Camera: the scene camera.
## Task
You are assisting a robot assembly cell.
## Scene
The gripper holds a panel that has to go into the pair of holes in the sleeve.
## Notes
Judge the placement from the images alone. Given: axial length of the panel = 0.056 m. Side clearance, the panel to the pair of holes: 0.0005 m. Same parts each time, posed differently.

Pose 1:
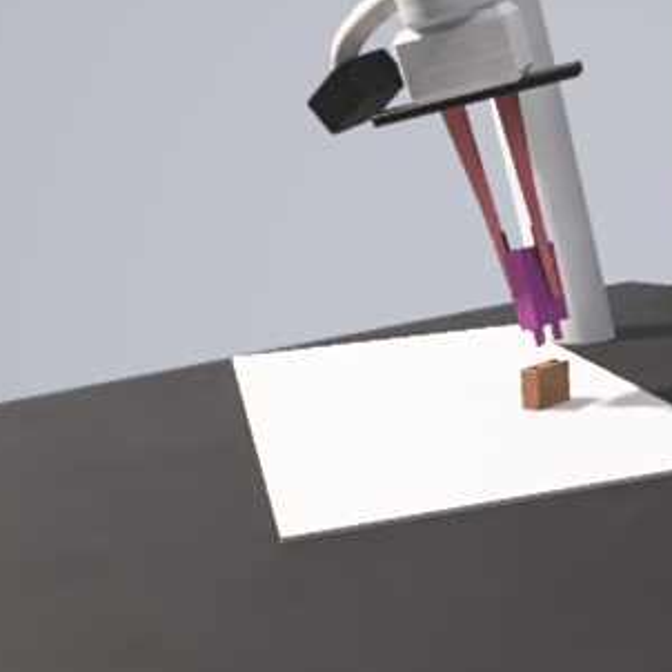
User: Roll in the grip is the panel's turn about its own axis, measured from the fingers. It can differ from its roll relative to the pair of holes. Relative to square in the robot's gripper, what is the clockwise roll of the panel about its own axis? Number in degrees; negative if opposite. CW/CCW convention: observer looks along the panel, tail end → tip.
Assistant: +20
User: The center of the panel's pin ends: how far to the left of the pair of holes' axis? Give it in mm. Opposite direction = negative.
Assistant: -3.6
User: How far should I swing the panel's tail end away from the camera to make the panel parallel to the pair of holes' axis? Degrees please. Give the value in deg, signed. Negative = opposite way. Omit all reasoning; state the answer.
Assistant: -6
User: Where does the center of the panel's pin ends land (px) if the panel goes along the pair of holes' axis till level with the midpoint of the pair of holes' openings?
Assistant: (550, 362)

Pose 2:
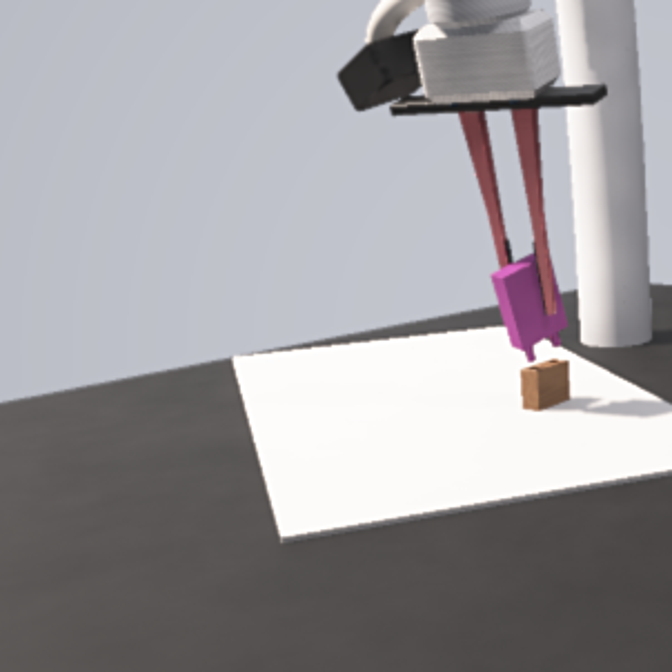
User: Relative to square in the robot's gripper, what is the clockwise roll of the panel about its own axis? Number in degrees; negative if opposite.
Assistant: +28
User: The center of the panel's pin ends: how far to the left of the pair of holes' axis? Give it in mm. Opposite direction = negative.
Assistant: -0.2
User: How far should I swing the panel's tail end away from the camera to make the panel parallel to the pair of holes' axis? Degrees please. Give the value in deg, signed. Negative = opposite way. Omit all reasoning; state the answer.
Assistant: +15
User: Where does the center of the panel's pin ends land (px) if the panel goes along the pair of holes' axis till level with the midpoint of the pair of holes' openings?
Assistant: (545, 365)

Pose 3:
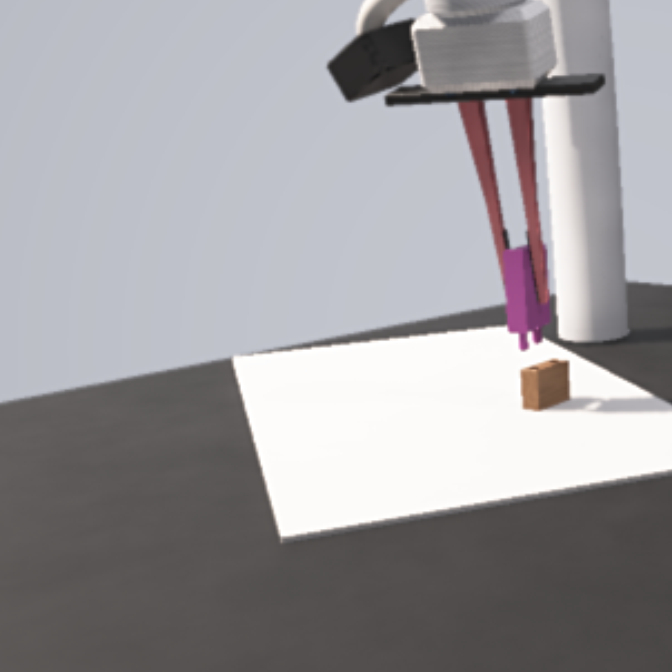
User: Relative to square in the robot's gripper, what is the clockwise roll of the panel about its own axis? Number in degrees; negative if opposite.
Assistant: +3
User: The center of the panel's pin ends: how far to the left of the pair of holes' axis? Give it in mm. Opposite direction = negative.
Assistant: +7.1
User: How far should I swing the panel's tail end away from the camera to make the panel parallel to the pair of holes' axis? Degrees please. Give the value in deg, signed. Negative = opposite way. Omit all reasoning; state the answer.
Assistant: 0
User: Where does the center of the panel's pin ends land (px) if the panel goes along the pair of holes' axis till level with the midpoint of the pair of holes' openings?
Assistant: (532, 366)

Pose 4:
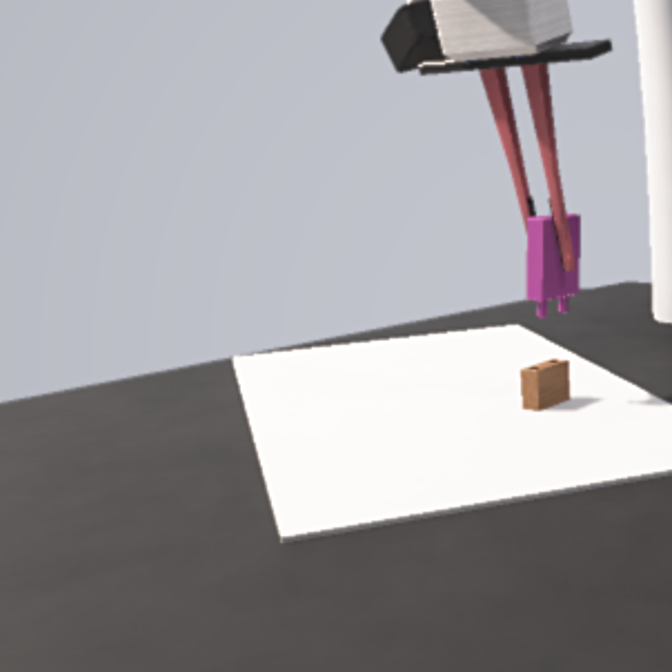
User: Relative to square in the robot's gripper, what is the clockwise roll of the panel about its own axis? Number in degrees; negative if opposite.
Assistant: +4
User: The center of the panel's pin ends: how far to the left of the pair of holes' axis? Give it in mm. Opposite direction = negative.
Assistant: -6.2
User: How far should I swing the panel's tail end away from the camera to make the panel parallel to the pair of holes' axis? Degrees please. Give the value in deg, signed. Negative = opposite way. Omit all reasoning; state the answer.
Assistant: +3
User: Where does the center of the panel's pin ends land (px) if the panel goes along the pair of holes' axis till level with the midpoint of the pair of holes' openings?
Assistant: (555, 360)

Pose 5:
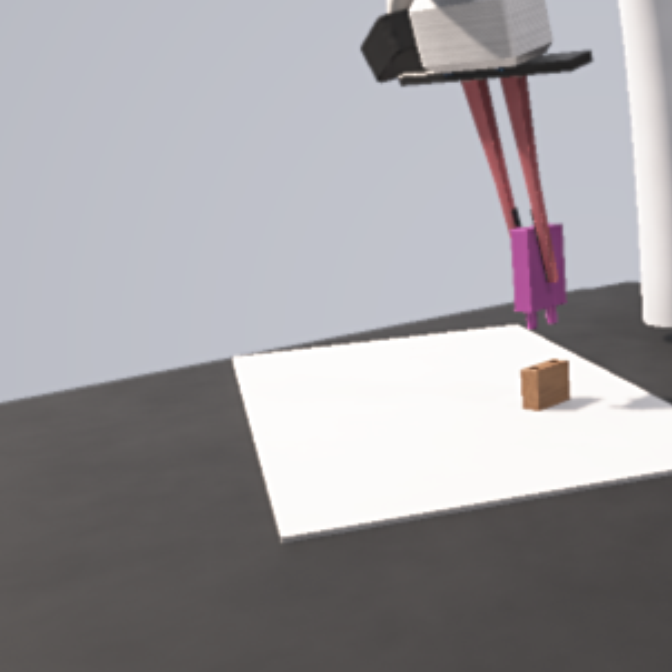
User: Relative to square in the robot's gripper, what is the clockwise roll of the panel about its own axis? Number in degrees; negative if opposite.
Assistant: 0
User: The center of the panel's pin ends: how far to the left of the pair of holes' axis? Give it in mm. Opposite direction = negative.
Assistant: 0.0
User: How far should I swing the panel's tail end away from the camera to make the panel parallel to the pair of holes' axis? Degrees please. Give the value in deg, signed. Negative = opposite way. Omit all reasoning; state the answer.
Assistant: 0
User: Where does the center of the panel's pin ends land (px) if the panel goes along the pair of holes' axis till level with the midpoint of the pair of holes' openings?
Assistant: (544, 364)

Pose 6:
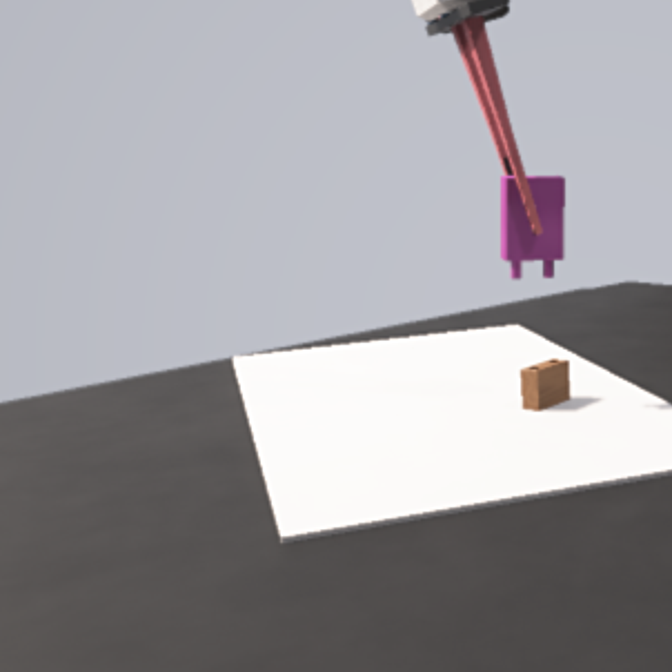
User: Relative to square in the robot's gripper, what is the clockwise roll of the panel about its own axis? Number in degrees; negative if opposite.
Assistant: 0
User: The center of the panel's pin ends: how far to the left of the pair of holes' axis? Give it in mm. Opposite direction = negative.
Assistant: +4.1
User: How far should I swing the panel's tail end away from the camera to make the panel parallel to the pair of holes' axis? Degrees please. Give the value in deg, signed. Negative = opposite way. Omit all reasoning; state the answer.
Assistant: +3
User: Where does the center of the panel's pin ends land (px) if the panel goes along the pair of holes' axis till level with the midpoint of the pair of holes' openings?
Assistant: (537, 366)

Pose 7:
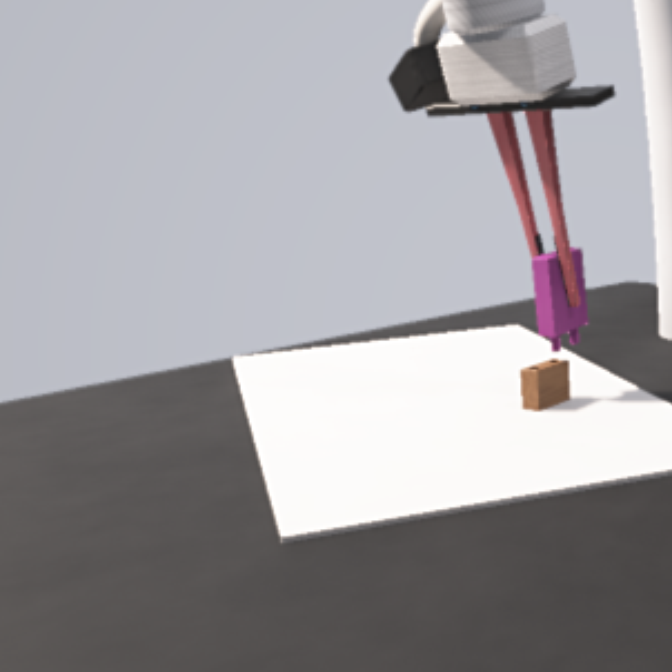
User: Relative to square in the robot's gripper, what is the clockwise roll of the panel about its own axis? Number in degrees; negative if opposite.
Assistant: 0
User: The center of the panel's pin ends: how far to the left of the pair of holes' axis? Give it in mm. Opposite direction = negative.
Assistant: -12.6
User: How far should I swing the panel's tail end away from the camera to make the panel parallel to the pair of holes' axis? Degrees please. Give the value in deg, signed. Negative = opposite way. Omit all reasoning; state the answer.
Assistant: +4
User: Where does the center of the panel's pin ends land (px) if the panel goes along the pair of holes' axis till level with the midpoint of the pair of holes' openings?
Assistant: (566, 357)

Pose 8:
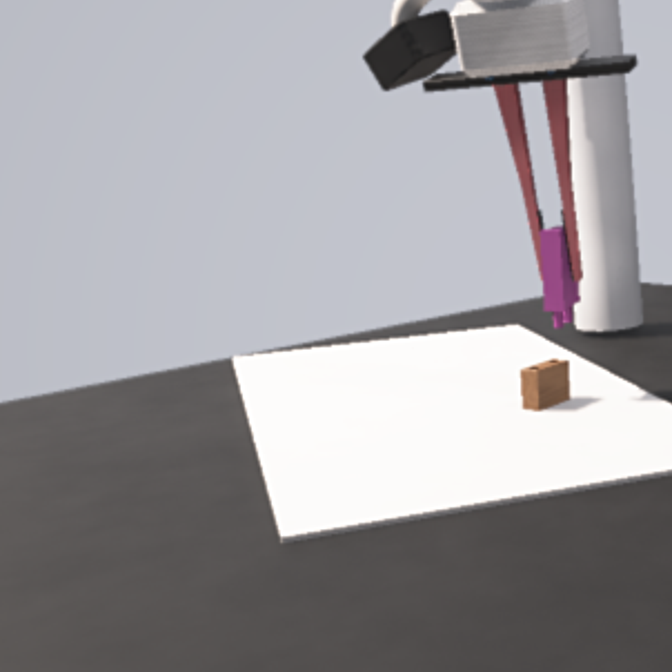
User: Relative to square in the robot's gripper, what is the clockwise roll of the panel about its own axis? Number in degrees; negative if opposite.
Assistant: 0
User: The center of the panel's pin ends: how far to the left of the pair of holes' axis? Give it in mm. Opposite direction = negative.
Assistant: -12.1
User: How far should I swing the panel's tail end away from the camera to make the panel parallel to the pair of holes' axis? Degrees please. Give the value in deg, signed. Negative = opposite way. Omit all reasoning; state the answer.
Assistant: 0
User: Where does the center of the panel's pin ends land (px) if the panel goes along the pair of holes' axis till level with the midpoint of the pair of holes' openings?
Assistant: (565, 357)
